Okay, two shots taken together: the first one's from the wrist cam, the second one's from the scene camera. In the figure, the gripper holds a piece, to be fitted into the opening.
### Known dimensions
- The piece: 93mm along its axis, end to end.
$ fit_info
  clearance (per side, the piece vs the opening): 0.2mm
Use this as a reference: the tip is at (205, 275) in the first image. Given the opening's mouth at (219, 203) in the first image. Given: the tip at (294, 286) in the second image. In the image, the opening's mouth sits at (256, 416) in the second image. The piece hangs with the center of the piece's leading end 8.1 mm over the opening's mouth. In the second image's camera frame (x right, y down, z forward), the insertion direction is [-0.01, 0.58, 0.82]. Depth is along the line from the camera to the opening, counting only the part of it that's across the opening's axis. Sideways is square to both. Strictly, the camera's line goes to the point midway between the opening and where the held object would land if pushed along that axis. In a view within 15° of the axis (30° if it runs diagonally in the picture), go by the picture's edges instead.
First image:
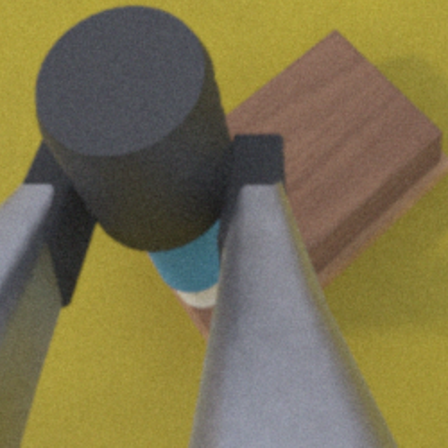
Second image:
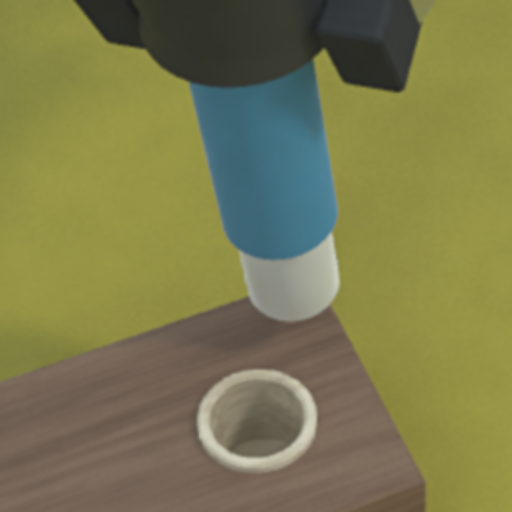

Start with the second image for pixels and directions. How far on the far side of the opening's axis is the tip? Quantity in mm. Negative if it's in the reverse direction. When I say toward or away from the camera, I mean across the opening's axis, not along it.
17.7

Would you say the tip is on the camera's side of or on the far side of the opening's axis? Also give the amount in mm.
far side, 17.7 mm

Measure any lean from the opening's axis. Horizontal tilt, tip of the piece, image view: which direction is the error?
Right

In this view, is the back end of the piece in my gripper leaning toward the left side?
Yes

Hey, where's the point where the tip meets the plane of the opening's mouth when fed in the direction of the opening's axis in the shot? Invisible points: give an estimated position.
(296, 318)

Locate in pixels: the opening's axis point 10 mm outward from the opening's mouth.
(252, 377)

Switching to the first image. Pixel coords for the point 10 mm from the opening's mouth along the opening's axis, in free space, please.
(211, 189)

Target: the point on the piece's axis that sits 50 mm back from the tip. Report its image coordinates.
(169, 191)

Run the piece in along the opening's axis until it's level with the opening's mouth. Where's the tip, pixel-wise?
(212, 285)

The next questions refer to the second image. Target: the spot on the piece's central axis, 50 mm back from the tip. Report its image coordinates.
(247, 52)

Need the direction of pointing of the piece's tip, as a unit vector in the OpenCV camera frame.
[0.06, 0.57, 0.82]
